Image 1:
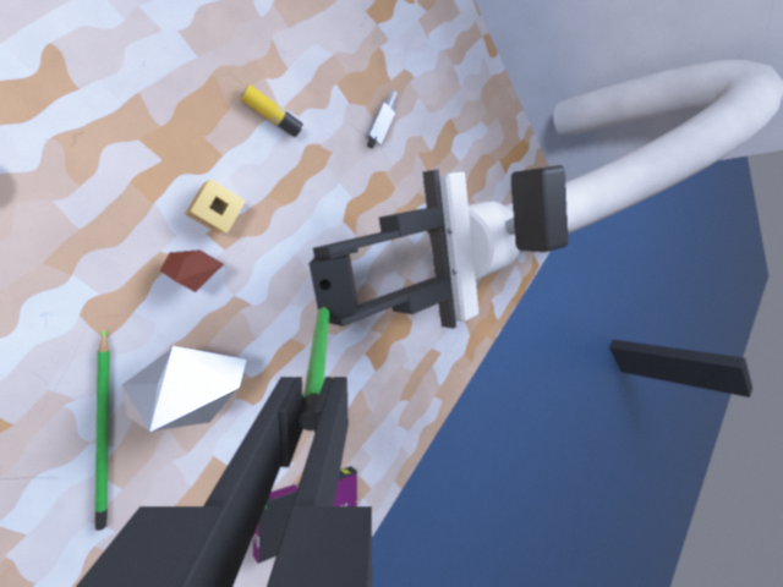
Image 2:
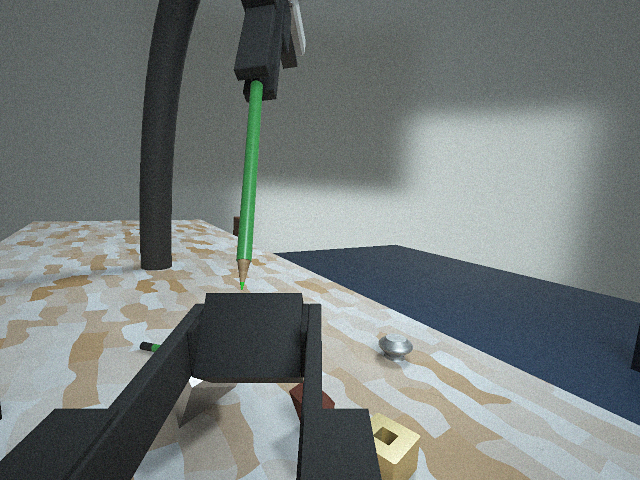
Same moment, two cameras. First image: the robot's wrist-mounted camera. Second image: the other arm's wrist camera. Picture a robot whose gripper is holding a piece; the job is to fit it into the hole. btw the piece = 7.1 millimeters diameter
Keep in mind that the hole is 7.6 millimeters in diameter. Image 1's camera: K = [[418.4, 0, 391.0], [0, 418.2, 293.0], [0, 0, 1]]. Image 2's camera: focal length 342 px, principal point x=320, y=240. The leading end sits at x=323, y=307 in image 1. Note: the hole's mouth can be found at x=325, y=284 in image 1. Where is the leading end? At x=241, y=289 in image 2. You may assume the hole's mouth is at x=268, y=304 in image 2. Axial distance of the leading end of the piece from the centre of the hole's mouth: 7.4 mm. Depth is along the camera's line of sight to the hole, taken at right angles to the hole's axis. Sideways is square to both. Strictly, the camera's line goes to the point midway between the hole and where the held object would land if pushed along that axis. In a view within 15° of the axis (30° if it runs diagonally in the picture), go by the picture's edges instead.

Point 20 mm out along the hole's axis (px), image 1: x=321, y=291
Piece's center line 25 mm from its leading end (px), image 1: x=322, y=319
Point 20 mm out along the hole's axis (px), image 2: x=271, y=262
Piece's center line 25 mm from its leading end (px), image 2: x=245, y=238
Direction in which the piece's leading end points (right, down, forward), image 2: [0.01, 0.93, -0.38]
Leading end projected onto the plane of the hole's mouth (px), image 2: x=240, y=305
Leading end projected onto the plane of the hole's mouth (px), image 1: x=325, y=304

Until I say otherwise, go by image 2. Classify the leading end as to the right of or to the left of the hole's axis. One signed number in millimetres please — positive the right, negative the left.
-12.3

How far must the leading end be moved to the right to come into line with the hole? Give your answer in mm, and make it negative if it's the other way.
12.3

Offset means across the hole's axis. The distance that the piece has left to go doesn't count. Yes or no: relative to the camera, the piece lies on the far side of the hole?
Yes

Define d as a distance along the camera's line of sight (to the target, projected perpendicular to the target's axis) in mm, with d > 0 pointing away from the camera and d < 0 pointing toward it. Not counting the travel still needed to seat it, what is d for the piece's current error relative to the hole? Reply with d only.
4.8

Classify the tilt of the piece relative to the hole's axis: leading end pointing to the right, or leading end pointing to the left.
Right

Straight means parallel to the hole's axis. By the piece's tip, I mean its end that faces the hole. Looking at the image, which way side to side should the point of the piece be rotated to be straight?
Left

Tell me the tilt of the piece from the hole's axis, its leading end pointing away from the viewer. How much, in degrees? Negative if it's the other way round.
4

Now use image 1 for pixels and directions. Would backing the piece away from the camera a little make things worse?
Yes

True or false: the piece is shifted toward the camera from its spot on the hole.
False
